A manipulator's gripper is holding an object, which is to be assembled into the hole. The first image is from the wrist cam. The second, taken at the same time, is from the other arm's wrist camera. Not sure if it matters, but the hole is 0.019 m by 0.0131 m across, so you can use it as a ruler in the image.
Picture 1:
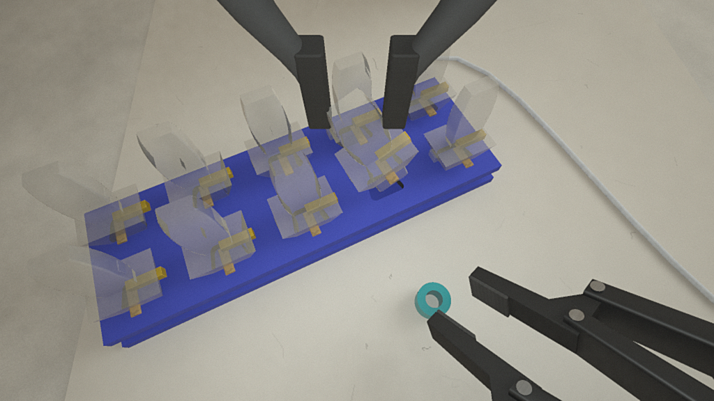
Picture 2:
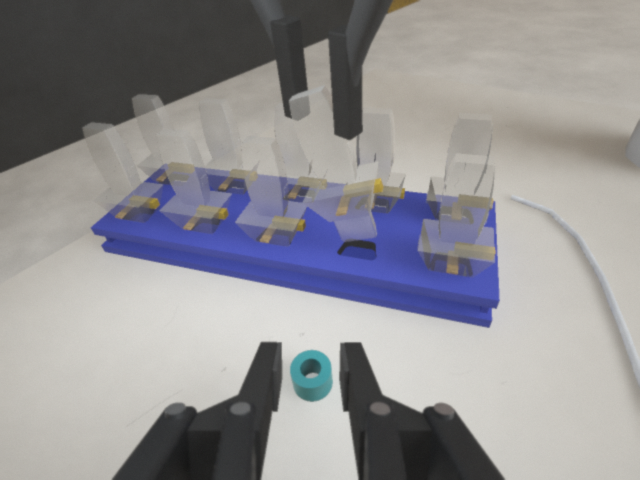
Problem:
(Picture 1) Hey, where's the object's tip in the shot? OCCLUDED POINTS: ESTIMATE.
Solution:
(388, 175)
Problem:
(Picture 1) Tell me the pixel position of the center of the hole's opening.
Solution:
(383, 185)
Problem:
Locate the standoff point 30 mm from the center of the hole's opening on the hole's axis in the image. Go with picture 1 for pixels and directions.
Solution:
(386, 154)
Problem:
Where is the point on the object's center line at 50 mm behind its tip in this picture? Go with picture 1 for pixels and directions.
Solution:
(360, 129)
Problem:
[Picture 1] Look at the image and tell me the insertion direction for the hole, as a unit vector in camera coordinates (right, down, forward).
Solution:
[0.02, 0.43, 0.90]
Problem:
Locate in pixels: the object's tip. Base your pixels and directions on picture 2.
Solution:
(360, 232)
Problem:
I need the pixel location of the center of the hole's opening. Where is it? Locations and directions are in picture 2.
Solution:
(358, 248)
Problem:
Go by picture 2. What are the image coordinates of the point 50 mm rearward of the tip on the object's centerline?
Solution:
(322, 134)
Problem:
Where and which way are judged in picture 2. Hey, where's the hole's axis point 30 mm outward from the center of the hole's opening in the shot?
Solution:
(358, 197)
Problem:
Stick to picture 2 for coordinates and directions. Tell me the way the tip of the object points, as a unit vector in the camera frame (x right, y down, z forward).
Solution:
[0.36, 0.76, 0.55]
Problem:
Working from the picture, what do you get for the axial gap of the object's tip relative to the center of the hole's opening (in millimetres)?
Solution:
11.6 mm
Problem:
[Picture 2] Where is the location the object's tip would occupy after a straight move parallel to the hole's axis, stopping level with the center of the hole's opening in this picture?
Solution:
(360, 251)
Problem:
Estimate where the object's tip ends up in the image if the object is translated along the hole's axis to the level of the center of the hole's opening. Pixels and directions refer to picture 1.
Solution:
(387, 186)
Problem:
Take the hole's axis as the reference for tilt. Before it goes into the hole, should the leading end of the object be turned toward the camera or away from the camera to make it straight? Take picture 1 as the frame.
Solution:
toward
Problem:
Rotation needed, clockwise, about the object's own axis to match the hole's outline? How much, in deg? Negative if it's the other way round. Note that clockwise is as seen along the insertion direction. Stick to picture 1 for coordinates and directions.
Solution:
4.1
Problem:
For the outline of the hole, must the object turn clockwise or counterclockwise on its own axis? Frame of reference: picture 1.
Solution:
clockwise
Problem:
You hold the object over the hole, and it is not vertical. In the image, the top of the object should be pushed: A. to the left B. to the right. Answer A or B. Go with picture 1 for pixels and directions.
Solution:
B
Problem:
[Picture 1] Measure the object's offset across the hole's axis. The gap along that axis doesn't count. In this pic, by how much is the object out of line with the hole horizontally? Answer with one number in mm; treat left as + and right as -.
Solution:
-2.0 mm
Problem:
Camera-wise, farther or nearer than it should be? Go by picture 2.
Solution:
Nearer
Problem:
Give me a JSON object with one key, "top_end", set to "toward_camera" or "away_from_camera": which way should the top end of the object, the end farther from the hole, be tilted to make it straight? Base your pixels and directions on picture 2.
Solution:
{"top_end": "toward_camera"}
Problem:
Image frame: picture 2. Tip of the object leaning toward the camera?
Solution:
Yes
